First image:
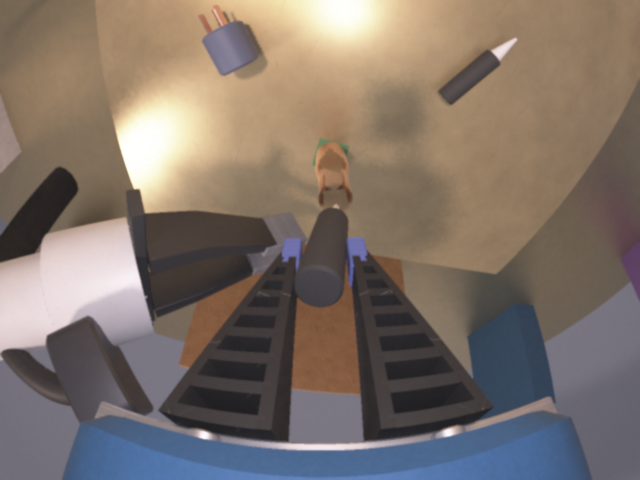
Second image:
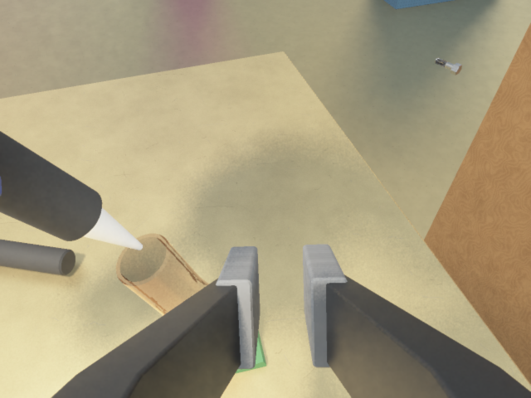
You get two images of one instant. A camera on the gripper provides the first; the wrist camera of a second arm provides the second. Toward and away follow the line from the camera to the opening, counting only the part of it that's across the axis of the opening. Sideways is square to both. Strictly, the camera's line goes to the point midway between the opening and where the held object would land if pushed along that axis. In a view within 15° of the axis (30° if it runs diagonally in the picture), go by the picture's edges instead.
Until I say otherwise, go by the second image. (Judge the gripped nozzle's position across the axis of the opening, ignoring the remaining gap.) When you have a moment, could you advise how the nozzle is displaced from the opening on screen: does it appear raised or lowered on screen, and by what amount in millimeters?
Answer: Raised, 2.0 mm
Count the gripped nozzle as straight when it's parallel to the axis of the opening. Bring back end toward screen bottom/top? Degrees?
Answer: Toward screen top, 11°
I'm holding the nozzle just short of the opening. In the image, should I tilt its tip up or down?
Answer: Down
